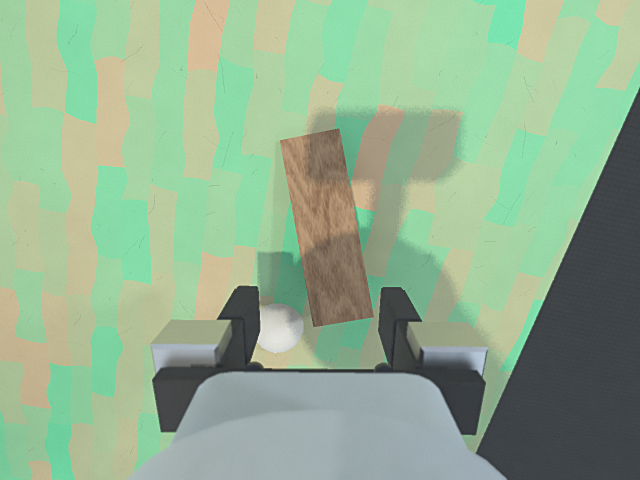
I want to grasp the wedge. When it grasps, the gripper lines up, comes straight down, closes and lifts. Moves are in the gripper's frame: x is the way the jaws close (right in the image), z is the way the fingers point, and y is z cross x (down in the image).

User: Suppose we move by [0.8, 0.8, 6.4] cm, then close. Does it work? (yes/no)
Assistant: yes
